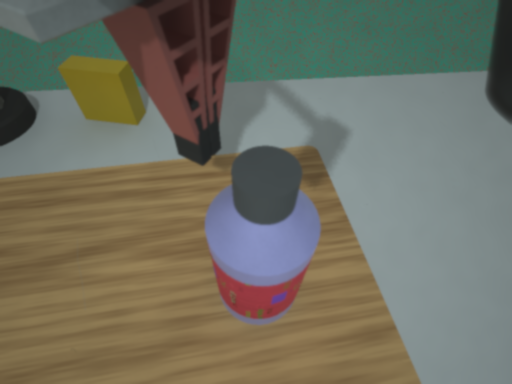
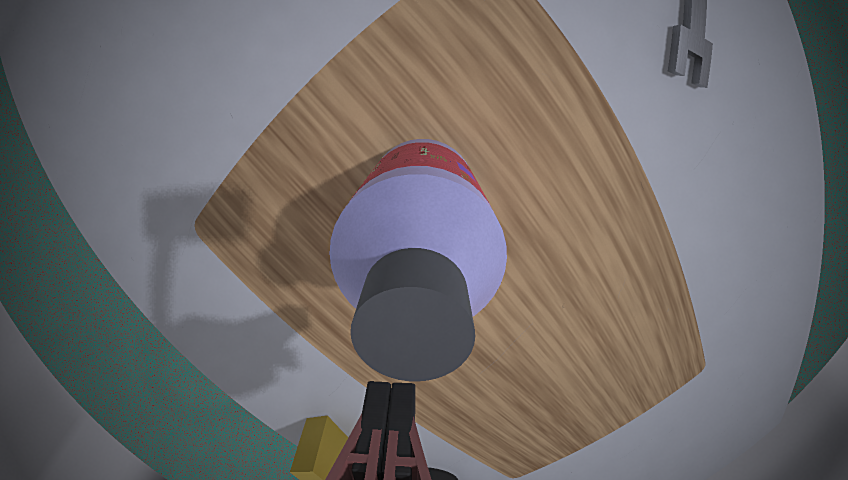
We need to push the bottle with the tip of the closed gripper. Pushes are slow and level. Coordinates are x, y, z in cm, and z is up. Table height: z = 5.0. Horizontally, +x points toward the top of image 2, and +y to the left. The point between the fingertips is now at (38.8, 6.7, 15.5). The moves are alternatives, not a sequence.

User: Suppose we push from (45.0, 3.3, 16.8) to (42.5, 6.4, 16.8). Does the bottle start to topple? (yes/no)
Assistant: yes

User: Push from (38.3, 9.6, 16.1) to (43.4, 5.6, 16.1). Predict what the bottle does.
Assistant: It starts to tip over.
